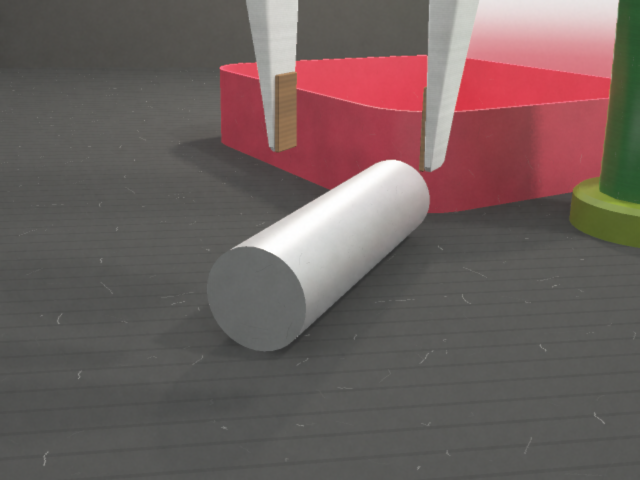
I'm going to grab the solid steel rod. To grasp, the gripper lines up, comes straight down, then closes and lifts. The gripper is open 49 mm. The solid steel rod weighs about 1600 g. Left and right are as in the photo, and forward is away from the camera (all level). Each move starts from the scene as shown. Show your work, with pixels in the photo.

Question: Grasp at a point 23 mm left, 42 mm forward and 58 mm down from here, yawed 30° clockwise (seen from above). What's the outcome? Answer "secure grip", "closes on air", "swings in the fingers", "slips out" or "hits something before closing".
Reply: Open fingertips: (257, 261) and (319, 301)
Their height above the table: 21 mm
Way in: a finger hits the solid steel rod at (268, 228).
Answer: hits something before closing

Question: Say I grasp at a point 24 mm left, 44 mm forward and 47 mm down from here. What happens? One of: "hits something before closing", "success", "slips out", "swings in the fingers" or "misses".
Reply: Open fingertips: (231, 242) and (339, 263)
Their height above the table: 31 mm
Way in: clear.
The fingers overlap it by 10 mm from their tips.
They meet a corner or a slope.
That's too steep for friction to hold.
Answer: slips out
